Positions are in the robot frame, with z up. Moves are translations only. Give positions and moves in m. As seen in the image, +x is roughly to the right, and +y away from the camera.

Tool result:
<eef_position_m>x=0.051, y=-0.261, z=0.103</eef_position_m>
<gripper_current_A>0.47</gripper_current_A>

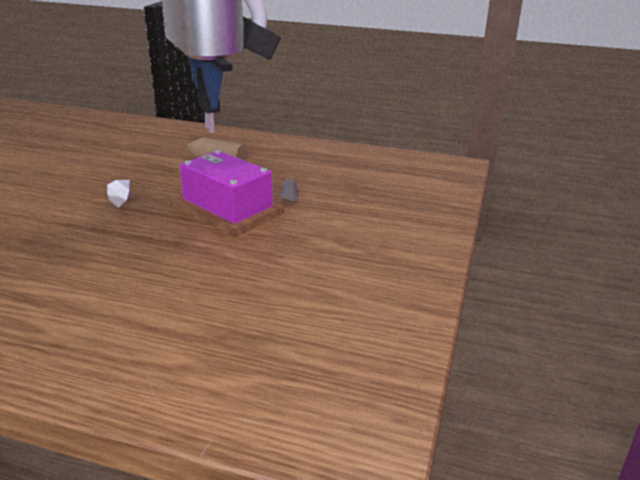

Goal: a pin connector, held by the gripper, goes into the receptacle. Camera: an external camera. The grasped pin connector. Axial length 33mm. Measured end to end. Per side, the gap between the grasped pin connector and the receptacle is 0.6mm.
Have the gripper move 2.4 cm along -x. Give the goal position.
x=0.027, y=-0.261, z=0.103
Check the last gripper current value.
0.47 A
